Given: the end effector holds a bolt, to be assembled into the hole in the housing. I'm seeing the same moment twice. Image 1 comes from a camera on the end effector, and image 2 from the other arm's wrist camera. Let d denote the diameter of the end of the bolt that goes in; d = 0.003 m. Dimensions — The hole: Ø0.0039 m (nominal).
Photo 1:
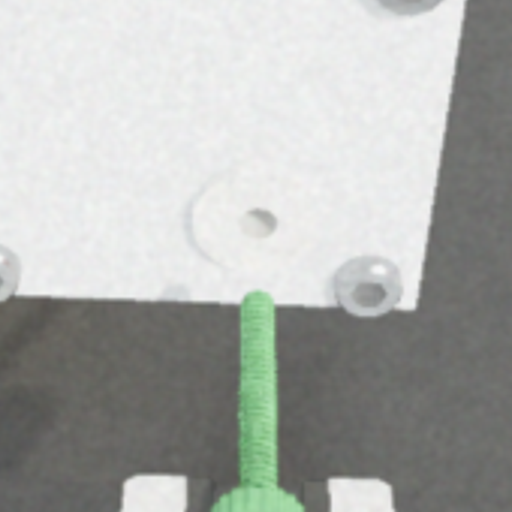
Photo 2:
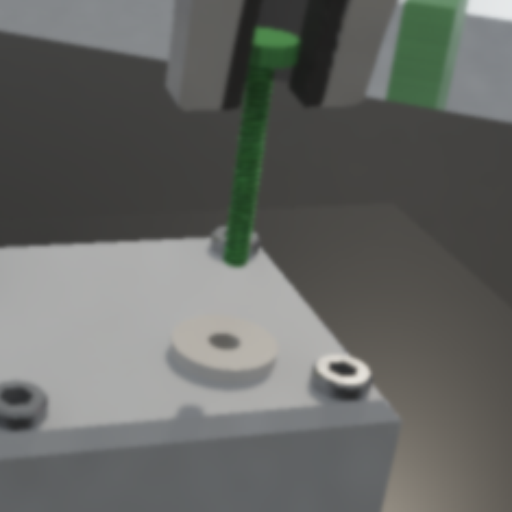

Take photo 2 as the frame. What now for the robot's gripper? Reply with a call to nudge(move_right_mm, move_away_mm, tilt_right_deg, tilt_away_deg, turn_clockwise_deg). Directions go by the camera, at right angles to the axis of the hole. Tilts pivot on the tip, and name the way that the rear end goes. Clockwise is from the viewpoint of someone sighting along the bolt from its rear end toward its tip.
nudge(0.0, 0.0, 0, 0, 0)
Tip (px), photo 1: (257, 300)
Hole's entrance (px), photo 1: (258, 223)
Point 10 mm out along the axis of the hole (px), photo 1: (258, 296)
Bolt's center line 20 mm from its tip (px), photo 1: (257, 475)
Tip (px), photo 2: (234, 262)
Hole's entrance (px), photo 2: (224, 341)
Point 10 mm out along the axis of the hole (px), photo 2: (234, 266)
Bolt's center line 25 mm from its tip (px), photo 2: (264, 47)
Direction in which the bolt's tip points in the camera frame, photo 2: [-0.07, 0.88, 0.46]
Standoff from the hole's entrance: 10 mm
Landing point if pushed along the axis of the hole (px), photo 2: (224, 341)
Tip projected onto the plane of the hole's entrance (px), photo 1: (257, 223)
